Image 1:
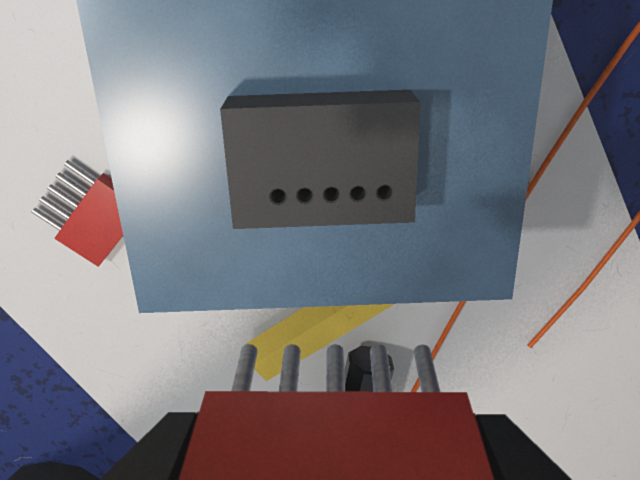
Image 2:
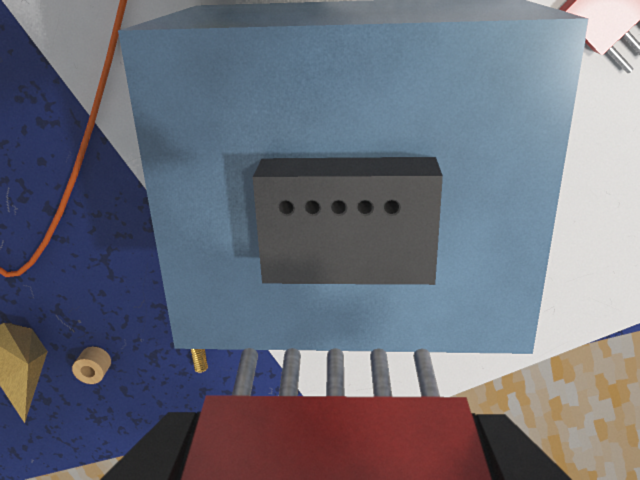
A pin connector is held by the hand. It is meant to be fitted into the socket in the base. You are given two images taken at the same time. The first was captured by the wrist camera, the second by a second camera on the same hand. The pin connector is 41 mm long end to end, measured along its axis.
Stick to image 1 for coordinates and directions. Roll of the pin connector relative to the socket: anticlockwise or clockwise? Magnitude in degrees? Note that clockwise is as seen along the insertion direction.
Clockwise, 1 degree
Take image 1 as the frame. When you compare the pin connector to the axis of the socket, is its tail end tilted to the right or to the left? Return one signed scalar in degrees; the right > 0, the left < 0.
-2
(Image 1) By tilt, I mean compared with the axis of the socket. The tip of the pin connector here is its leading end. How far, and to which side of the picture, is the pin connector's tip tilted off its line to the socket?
2° to the right
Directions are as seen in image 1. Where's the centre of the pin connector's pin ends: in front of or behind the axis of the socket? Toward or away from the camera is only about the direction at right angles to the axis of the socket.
Behind
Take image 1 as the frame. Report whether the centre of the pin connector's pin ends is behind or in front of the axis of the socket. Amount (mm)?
Behind, 2 mm
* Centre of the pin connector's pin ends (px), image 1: (335, 351)
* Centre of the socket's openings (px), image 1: (331, 194)
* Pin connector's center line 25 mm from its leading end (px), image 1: (335, 456)
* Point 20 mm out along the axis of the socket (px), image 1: (334, 222)
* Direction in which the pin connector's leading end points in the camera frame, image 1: [0.02, -0.44, 0.90]
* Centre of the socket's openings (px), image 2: (338, 207)
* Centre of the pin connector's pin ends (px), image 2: (335, 355)
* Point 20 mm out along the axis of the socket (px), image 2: (335, 237)
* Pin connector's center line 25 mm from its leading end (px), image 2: (335, 461)
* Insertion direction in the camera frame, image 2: [0.07, -0.45, 0.89]
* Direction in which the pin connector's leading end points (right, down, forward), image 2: [0.02, -0.44, 0.90]
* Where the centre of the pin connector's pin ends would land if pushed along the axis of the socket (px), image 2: (345, 201)
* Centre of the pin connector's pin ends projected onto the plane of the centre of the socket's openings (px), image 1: (324, 201)
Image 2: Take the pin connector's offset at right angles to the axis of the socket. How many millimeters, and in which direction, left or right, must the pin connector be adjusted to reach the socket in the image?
2 mm, left
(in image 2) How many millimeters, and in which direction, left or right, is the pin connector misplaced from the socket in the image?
2 mm, right
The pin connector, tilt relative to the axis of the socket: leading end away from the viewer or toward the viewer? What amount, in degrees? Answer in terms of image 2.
Away, 1 degree
